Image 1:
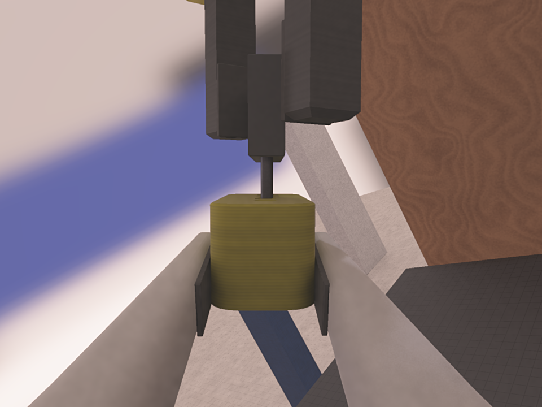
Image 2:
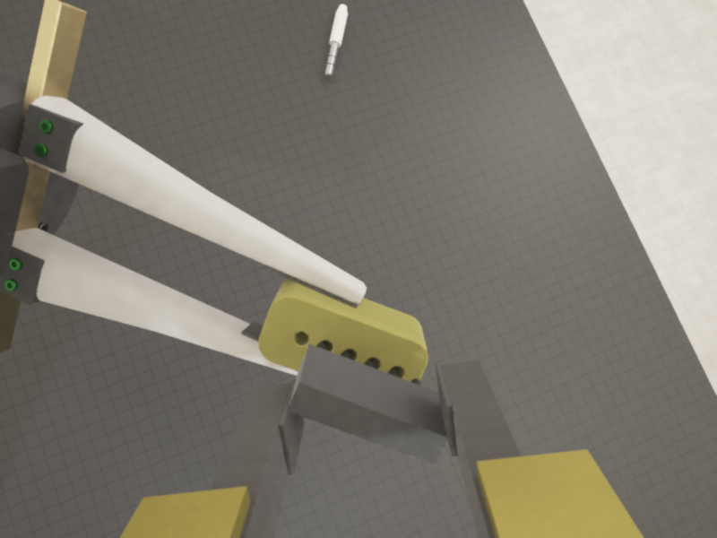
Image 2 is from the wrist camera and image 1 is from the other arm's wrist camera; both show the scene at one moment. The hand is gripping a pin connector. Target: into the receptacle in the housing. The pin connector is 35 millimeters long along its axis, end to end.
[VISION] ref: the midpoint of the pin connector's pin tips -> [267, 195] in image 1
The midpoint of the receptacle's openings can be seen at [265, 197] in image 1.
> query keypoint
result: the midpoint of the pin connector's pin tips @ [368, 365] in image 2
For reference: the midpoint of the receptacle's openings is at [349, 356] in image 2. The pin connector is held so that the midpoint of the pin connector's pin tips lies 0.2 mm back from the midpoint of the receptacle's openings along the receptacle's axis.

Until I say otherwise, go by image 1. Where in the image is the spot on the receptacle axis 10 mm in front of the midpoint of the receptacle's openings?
[265, 160]
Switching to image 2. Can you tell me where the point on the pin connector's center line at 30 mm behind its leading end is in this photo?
[368, 415]
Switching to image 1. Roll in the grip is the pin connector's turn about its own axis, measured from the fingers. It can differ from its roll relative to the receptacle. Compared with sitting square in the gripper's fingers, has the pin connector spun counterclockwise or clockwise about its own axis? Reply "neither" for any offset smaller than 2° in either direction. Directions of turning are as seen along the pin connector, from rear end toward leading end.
clockwise
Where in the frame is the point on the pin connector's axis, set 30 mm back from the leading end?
[267, 91]
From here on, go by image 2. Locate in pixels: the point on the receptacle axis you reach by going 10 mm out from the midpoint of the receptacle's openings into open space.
[348, 370]
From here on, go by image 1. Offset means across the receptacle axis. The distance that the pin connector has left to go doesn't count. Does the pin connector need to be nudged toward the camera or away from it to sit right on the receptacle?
Toward it
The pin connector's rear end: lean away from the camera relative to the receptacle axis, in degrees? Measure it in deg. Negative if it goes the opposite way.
0
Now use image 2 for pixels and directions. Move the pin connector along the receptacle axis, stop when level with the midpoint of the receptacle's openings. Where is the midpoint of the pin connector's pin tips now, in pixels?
[368, 365]
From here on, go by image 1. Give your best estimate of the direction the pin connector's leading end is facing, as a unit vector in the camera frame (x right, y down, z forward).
[0.00, 1.00, 0.07]
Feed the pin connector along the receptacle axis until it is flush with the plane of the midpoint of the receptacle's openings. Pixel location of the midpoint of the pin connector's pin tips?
[267, 195]
